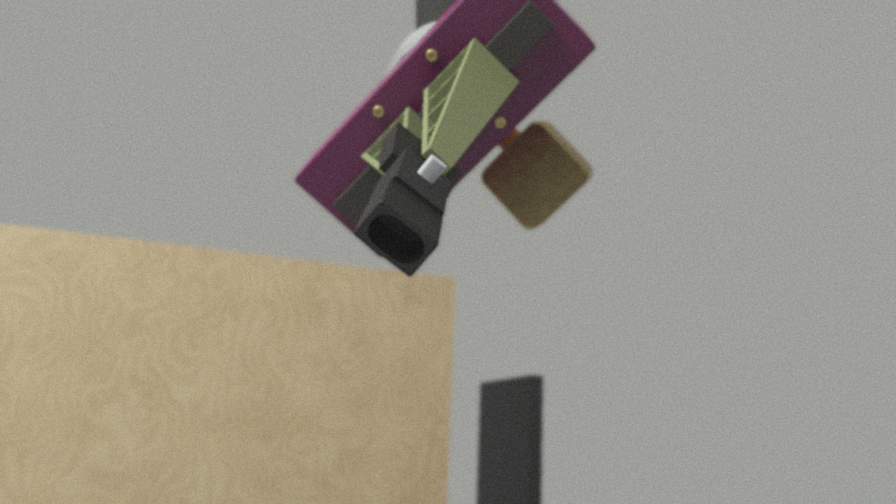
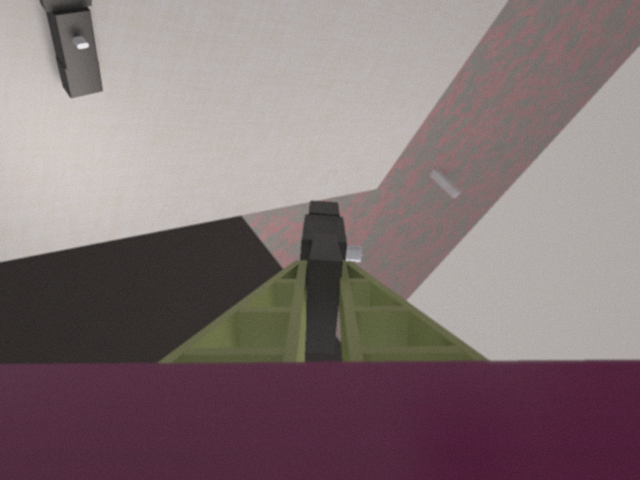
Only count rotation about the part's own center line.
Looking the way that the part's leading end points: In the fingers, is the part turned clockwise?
Yes
